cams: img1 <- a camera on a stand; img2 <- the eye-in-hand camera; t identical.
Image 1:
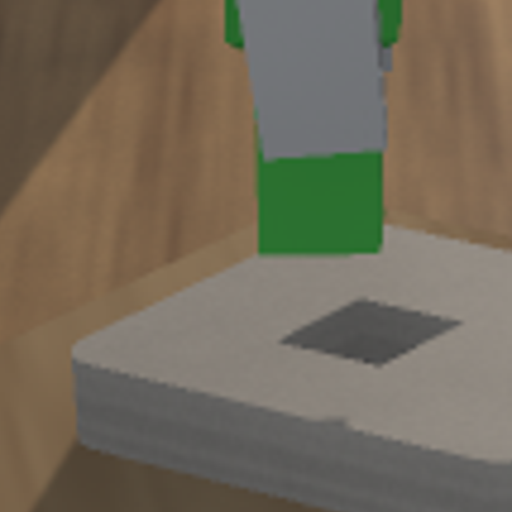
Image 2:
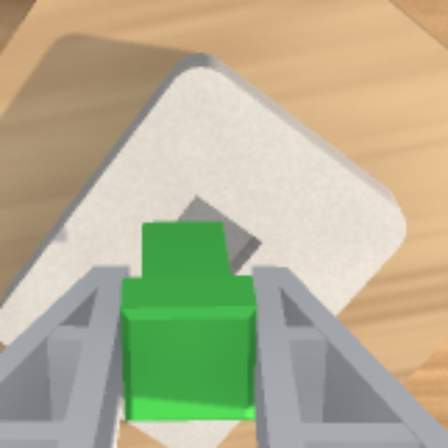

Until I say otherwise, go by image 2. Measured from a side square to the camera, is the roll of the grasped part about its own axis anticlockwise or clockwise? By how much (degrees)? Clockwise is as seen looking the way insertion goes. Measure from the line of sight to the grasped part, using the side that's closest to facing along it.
Clockwise, 2 degrees

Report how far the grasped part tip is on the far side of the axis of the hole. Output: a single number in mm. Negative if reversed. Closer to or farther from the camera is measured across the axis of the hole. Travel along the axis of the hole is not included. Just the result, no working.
-4

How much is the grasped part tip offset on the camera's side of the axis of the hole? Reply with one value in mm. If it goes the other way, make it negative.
4

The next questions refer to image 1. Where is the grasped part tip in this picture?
(322, 235)

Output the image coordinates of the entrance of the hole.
(370, 331)

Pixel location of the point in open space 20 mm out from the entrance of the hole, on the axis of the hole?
(357, 135)

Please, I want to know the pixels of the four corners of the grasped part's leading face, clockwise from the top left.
(264, 217), (384, 214), (380, 254), (258, 256)

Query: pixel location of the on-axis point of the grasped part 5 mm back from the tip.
(320, 185)

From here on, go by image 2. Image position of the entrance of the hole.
(204, 250)

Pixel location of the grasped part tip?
(183, 257)

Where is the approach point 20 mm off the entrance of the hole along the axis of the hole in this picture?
(207, 307)

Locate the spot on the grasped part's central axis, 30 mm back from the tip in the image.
(189, 367)

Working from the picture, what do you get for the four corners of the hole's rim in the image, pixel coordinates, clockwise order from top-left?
(196, 195), (262, 242), (212, 302), (146, 257)

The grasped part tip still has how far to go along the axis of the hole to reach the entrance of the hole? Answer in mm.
11 mm

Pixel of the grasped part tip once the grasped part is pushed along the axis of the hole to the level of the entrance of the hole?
(183, 227)

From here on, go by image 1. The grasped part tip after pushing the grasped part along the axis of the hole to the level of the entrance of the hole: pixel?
(329, 346)

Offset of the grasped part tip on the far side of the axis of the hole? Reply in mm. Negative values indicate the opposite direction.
-3

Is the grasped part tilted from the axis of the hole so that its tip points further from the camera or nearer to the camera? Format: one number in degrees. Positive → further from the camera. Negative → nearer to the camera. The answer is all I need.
-1

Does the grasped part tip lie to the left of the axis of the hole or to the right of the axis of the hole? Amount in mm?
Left, 4 mm

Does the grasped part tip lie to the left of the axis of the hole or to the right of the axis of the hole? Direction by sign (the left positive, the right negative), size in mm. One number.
4
